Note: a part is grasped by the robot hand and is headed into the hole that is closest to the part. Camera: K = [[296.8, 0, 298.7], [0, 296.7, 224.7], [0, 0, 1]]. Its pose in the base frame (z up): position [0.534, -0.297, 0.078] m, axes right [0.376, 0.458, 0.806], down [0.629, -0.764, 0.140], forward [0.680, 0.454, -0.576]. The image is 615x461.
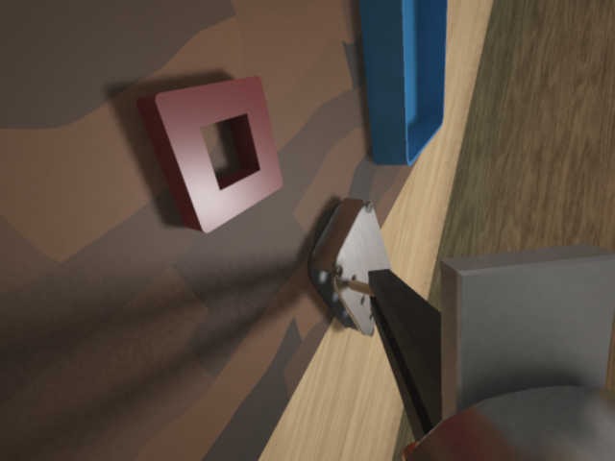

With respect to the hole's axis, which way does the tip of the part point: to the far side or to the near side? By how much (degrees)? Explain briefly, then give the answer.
If it were straight, the part would be seen about 66° from end-on
It's seen about 61° from end-on
Its rear end leans 66 - 61 = 5° to the near side, so its tip points to the far side
Answer: 5° to the far side
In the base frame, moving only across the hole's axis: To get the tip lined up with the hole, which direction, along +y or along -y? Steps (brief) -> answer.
Move toward the bottom of the picture ≈ -2.2 mm, along [0.41, -0.91, 0.00]
Move to the far side ≈ 5.2 mm, along [0.91, 0.41, 0.00]
y: -2.2 × -0.91 + 5.2 × 0.41 = 4.1 mm
Answer: +y
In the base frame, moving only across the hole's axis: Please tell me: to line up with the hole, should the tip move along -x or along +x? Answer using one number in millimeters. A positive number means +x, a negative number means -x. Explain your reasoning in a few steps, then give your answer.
Move toward the bottom of the picture ≈ -2.2 mm, along [0.41, -0.91, 0.00]
Move to the far side ≈ 5.2 mm, along [0.91, 0.41, 0.00]
x: -2.2 × 0.41 + 5.2 × 0.91 = 3.8 mm
Answer: 3.8
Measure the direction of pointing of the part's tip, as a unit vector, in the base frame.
[0.08, 0.04, -1.00]
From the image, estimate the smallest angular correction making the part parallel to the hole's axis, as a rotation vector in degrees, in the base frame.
[-2, 4, 0]
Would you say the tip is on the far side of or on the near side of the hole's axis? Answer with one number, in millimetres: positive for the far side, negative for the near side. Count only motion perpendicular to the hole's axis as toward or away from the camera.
-5.2
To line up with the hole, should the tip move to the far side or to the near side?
far side
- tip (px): (349, 283)
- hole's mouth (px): (353, 280)
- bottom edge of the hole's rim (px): (352, 285)
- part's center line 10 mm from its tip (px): (366, 288)
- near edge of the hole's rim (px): (351, 279)
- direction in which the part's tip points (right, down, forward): [-0.75, -0.12, 0.65]
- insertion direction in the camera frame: [-0.81, -0.14, 0.58]
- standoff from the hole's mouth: 0.2 mm
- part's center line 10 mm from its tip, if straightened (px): (367, 288)
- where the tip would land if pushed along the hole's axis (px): (348, 283)
